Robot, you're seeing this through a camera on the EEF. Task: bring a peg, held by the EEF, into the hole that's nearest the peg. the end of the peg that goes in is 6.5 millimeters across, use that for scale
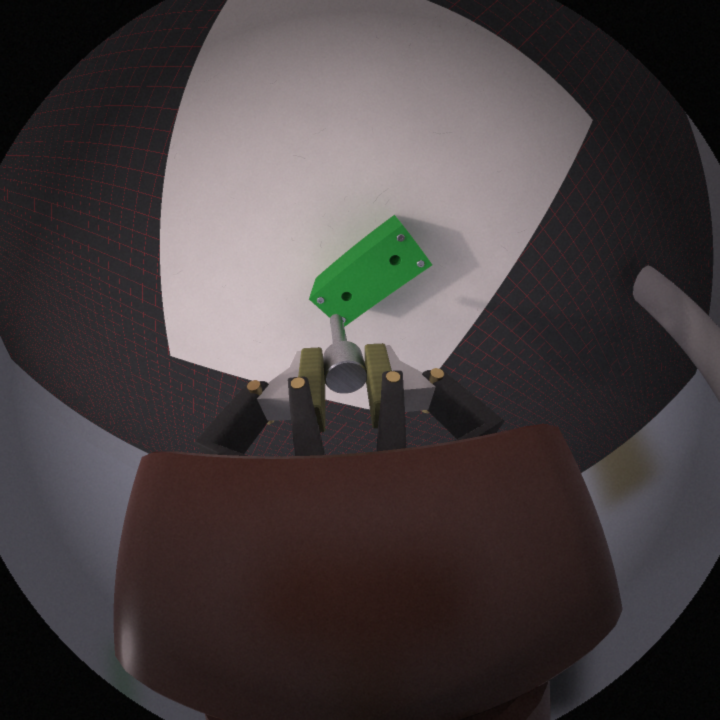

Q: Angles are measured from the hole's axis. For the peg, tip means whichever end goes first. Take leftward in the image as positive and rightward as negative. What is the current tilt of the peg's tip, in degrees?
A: 8°

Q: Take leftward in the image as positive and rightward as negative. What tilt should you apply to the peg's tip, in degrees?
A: -8°

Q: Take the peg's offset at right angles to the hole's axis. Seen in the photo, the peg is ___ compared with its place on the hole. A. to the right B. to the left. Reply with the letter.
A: B

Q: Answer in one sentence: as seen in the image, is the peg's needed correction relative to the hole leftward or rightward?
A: Its needed correction is rightward.

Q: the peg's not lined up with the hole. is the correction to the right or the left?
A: to the right

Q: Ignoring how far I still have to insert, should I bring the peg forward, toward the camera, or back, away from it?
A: I should bring it back.

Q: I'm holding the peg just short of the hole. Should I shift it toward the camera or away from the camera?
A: I should shift it away from the camera.

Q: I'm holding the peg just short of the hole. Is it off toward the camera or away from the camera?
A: It's off toward the camera.

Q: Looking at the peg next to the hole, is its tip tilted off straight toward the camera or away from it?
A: Its tip is tilted off away from the camera.

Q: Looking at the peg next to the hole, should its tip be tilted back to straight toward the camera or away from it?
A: Its tip should be tilted back toward the camera.
